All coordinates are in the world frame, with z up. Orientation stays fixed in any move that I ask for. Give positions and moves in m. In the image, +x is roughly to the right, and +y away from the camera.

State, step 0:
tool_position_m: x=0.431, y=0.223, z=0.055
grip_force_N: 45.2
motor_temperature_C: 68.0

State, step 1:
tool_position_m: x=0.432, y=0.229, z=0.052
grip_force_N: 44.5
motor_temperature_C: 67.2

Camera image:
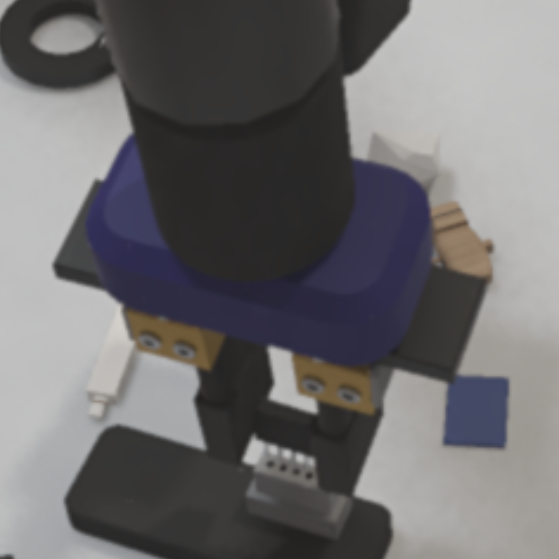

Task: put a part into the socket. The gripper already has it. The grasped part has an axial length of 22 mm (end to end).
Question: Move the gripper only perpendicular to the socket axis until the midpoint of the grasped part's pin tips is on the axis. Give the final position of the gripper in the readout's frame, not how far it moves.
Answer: x=0.432, y=0.235, z=0.052

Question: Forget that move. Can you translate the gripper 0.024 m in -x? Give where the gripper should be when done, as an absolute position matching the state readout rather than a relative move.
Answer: x=0.408, y=0.229, z=0.052
